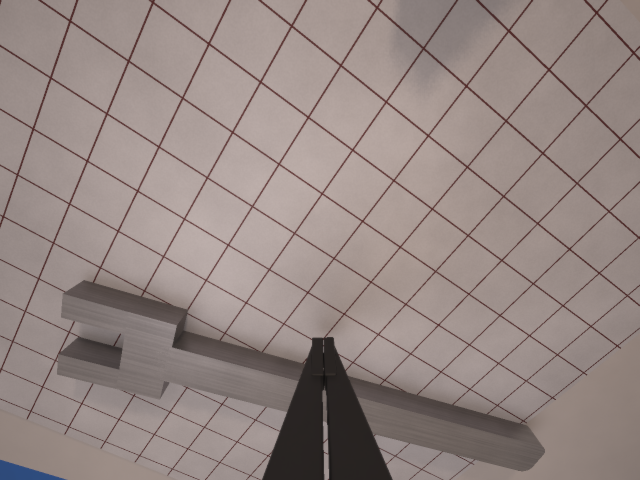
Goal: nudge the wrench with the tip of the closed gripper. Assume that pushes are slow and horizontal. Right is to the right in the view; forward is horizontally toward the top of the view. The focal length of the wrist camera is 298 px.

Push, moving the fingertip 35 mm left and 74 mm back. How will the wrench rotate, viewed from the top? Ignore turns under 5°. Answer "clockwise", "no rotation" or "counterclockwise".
counterclockwise

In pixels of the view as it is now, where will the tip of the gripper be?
(266, 443)

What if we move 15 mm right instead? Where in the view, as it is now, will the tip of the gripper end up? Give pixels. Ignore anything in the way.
(351, 344)

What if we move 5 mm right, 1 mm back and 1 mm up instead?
(333, 346)

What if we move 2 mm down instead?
(322, 341)

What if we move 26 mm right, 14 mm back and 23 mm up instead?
(377, 400)

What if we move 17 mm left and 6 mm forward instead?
(291, 334)

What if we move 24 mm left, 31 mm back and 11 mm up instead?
(277, 406)
